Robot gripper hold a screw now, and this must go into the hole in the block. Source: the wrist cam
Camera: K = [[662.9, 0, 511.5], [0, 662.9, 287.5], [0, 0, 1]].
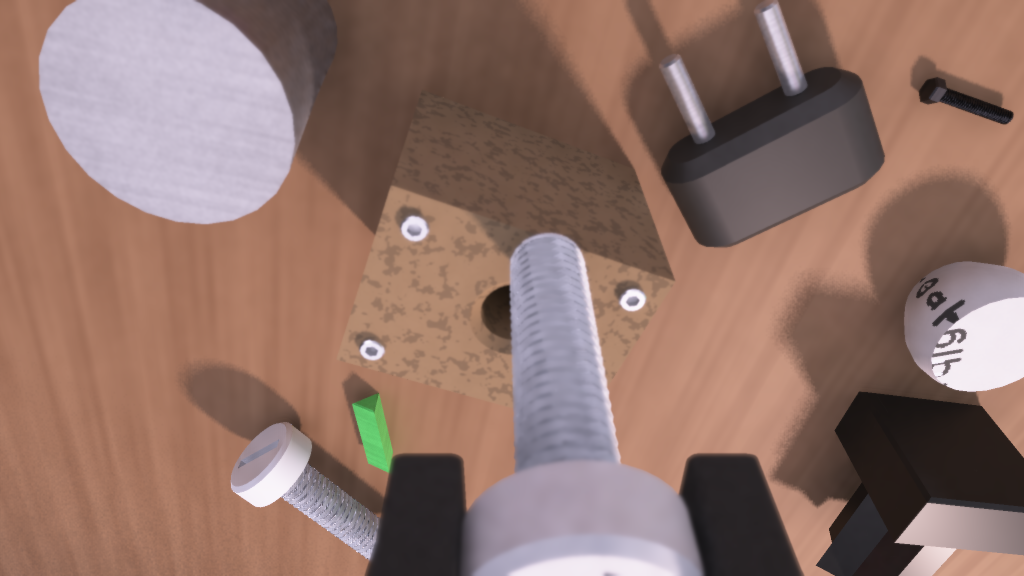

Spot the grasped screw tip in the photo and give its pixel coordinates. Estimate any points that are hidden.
x=546, y=262
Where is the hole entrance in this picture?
x=515, y=319
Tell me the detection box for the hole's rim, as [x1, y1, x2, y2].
[480, 290, 551, 346]
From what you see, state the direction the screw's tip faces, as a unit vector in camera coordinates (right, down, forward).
[-0.01, -0.59, 0.81]
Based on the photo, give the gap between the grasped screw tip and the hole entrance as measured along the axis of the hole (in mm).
3
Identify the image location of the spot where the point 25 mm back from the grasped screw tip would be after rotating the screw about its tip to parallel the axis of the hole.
x=555, y=367
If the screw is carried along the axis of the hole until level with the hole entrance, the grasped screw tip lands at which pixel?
x=546, y=253
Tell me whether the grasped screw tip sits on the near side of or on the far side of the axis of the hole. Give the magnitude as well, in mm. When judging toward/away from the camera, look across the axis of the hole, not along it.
13 mm to the near side
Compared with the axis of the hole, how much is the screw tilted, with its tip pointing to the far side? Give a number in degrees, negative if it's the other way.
-1
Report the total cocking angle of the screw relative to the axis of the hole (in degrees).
1
